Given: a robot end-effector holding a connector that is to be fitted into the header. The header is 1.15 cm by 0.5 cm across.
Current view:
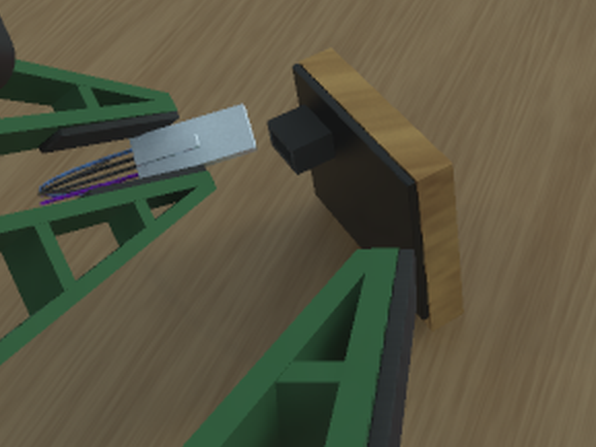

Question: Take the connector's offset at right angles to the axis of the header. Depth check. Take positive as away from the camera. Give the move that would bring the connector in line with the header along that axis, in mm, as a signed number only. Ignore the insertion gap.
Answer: +31.0
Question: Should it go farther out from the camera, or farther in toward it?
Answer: Farther out from the camera, 31.0 mm.
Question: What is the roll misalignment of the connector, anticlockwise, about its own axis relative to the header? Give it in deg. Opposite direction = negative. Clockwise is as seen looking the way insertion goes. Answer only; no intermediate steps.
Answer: -36
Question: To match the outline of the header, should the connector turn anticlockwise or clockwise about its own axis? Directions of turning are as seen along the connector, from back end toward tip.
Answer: anticlockwise
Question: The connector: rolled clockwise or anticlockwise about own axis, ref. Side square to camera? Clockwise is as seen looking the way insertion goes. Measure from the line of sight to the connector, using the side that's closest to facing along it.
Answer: anticlockwise
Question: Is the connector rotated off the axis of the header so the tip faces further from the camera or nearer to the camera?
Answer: nearer
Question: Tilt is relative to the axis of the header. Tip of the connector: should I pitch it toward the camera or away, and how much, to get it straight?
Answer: Away, 15°
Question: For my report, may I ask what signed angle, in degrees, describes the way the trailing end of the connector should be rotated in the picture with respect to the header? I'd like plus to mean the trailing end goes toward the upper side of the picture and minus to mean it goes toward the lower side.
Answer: -7°
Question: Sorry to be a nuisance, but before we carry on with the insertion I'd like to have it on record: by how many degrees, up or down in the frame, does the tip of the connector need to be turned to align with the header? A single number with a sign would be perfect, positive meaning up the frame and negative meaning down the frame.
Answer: +7°
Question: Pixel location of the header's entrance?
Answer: (281, 148)
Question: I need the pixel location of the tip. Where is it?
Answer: (250, 127)
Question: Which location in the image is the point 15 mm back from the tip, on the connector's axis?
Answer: (188, 146)
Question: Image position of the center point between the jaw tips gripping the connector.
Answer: (182, 148)
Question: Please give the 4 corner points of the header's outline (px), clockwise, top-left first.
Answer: (270, 130), (290, 152), (292, 166), (273, 143)
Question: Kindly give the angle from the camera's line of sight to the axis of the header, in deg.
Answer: 75
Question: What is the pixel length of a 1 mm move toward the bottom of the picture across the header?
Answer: 3.7
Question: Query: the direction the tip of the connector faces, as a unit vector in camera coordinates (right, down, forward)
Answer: [0.94, -0.28, 0.21]
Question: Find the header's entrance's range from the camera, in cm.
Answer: 28.8 cm
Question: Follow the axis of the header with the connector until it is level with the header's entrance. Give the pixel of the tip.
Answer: (298, 105)
